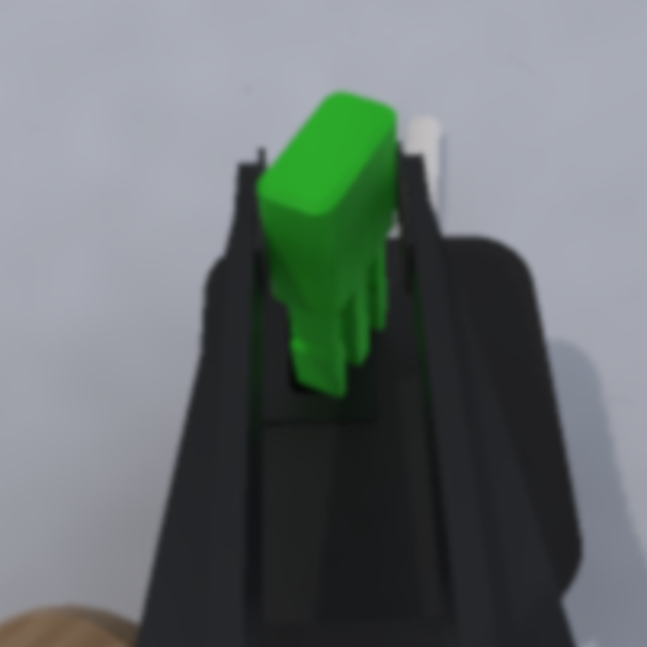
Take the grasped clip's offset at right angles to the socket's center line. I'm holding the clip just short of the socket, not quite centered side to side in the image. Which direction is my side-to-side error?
Rightward.

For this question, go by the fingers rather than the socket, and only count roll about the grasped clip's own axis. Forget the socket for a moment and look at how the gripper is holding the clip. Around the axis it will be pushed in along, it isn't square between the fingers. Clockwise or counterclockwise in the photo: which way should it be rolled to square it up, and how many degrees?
counterclockwise, 29.2 degrees

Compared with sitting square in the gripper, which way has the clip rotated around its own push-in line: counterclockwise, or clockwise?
It has rotated clockwise, by 29.2 degrees.

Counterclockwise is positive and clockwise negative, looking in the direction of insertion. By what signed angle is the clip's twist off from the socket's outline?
-29.2°

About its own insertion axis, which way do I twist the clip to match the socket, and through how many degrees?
Counterclockwise, through 29.2 degrees.

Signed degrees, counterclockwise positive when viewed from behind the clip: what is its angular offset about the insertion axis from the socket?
-29.2

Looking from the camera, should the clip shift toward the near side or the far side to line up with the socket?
Far side

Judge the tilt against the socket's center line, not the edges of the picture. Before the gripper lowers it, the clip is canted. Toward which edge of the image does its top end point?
Left
